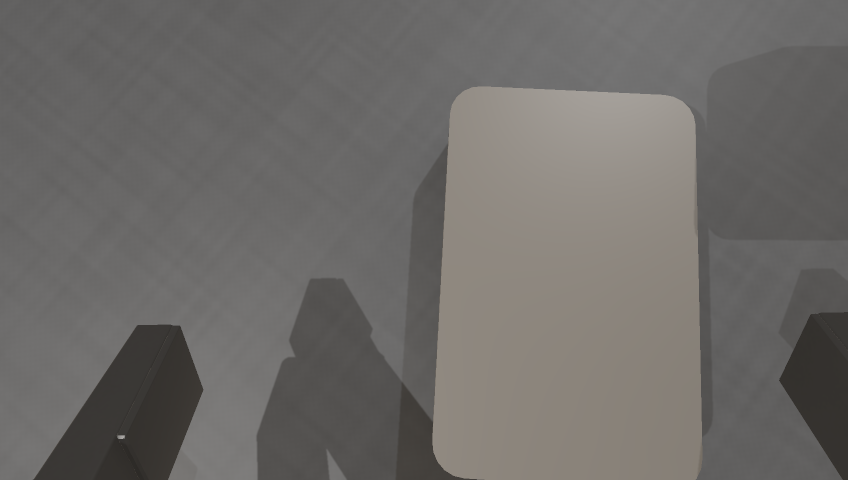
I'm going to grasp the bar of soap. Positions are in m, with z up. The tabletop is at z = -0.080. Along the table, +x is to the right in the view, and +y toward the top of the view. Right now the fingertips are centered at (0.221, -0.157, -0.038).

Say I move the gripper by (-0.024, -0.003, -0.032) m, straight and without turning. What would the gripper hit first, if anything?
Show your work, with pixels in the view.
Path of the gripper's tip: (490, 353) to (375, 361)
Height above the table: 0.042 m to 0.011 m
After 0.016 m, a finger hits the bar of soap at (699, 375).
Answer: The bar of soap
